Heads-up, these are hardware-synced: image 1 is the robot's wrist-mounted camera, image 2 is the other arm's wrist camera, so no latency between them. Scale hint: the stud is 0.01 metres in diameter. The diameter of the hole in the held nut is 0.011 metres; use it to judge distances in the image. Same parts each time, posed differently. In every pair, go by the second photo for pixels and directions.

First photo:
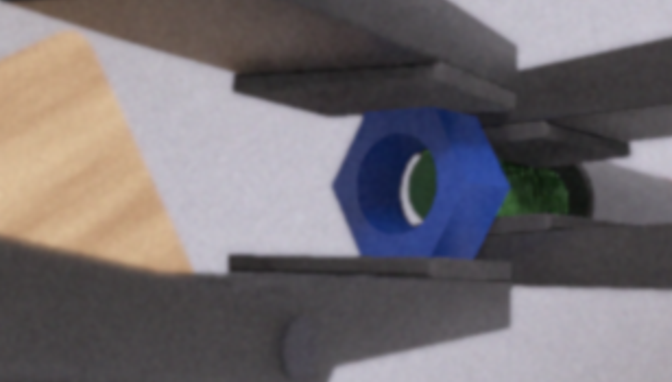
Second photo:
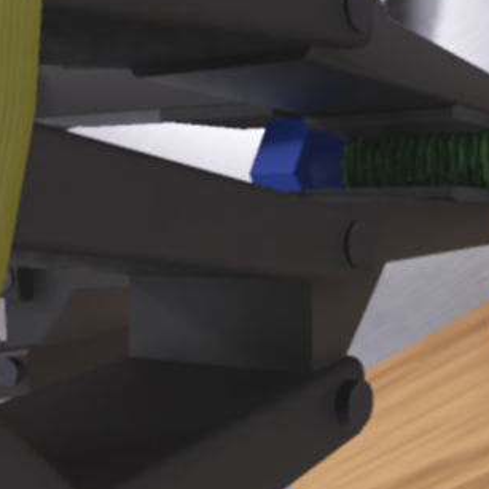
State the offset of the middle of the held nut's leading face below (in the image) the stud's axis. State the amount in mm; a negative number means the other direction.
0.6

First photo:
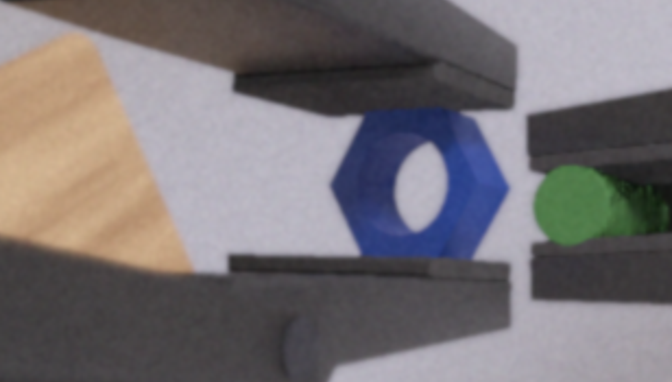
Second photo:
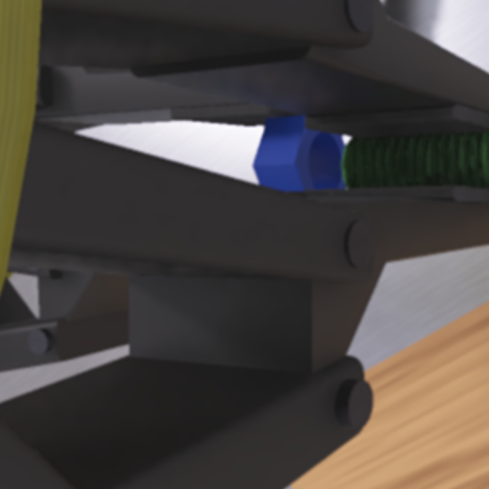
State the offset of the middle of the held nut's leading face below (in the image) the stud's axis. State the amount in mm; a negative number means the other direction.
-0.7
